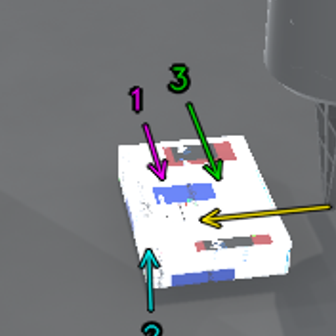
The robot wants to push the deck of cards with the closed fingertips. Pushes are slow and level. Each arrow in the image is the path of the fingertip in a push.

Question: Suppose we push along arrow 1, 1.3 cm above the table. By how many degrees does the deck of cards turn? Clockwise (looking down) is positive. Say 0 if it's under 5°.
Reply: -9
